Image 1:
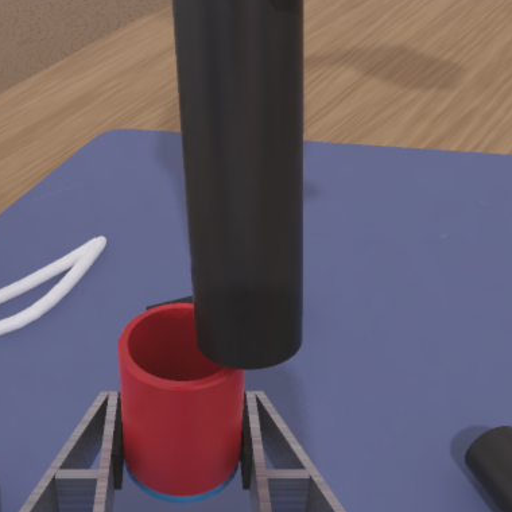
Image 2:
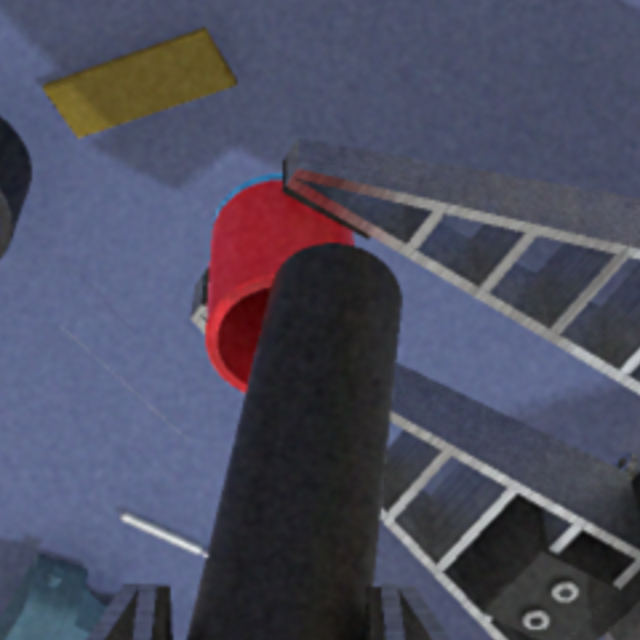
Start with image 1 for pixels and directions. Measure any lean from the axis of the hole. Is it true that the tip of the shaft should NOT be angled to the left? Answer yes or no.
no

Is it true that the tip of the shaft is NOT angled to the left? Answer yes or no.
yes

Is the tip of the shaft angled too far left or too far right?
Too far right

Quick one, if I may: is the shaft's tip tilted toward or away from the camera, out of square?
Toward

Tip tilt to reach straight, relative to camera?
6.4° away from the camera.

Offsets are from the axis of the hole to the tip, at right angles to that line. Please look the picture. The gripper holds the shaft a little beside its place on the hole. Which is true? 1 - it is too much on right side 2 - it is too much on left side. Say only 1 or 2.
1

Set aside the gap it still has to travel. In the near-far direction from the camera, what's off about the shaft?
It's too near the camera.
